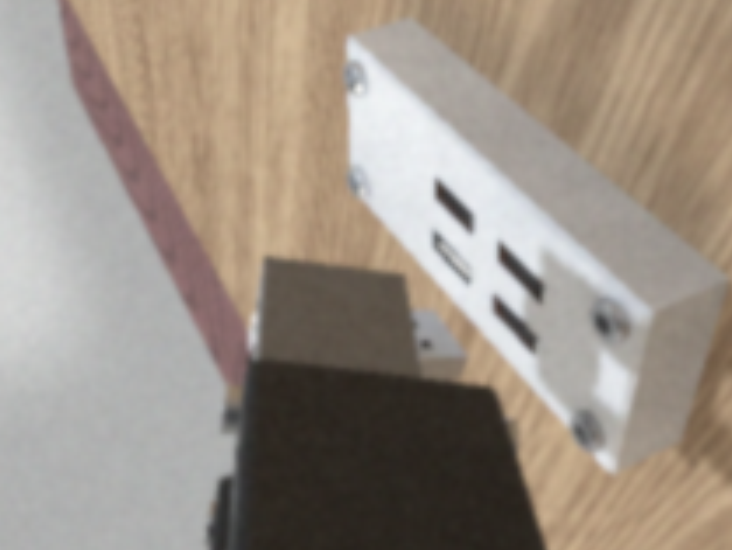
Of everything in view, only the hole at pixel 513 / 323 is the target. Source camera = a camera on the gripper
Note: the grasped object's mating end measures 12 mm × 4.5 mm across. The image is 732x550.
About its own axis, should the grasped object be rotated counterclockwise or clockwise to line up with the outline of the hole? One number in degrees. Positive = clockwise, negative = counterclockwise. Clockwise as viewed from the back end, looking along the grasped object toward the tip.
4

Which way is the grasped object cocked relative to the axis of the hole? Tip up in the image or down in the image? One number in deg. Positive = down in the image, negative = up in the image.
17

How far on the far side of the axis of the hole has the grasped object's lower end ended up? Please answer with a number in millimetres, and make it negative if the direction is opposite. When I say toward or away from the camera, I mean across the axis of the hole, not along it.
-9.3

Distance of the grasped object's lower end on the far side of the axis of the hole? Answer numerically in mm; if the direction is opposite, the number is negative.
-9.3

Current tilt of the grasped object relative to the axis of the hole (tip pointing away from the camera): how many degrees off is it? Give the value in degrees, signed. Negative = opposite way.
9

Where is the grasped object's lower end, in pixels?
(448, 344)

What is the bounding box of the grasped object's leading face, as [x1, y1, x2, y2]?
[427, 308, 470, 381]

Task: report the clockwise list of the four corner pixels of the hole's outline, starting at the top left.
(493, 290), (537, 336), (534, 357), (491, 310)

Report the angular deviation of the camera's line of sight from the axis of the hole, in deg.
63

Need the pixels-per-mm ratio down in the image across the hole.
6.2

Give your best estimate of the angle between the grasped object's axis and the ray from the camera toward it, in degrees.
60

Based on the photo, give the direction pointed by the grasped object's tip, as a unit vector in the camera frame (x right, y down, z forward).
[0.92, -0.02, 0.39]

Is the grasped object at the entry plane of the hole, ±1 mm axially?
no

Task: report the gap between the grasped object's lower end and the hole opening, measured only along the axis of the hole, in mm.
16.1

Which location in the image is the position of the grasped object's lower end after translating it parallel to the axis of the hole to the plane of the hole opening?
(536, 307)
